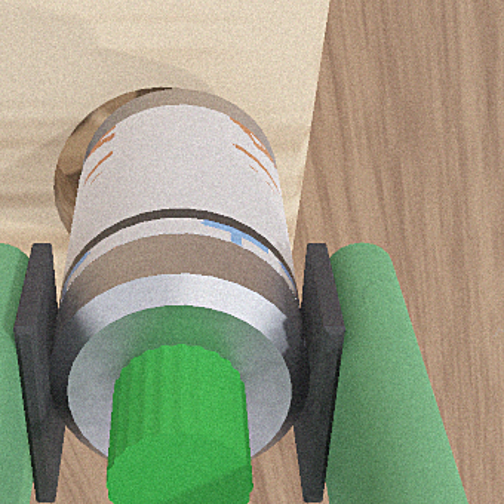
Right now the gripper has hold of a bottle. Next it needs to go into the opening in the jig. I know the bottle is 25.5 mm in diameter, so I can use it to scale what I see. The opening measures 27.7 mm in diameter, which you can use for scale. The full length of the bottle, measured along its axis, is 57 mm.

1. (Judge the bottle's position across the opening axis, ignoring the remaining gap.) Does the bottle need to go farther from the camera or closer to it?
Farther from the camera, by 1.9 mm.
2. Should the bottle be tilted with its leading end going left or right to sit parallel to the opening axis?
Left
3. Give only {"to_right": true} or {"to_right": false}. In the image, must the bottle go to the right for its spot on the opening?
{"to_right": false}
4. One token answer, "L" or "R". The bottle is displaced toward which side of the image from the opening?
R
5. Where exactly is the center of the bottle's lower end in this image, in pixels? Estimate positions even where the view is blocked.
[179, 175]
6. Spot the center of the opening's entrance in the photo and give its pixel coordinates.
[155, 185]
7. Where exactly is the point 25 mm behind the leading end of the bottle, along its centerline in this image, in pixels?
[179, 280]
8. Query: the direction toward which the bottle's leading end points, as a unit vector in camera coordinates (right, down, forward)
[0.00, -0.63, 0.78]
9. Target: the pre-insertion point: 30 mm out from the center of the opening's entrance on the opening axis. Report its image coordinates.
[197, 310]
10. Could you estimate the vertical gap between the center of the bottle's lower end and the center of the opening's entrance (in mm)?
3.1
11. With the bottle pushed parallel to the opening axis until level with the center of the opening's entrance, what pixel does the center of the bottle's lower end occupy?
[175, 164]
